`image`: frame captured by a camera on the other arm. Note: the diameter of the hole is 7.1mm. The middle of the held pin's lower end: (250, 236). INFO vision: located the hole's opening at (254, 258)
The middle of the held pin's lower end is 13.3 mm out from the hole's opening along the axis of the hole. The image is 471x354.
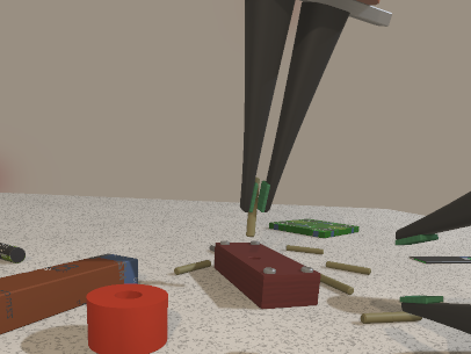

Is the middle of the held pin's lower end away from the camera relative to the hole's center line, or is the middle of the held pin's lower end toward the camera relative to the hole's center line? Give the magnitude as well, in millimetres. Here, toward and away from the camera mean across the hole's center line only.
Can't tell exactly from this view: somewhere between 11.0 mm toward and 3.0 mm away. I'd look again from closer, or from another side.

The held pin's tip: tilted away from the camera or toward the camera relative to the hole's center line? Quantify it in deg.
toward, 11 degrees

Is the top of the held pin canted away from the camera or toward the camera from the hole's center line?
away
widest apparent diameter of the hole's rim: 12 px
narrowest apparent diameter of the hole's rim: 3 px
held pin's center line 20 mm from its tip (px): (253, 202)
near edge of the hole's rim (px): (254, 259)
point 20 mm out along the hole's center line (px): (256, 224)
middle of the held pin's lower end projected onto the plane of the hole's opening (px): (248, 259)
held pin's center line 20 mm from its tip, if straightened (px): (252, 202)
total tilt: 11 degrees
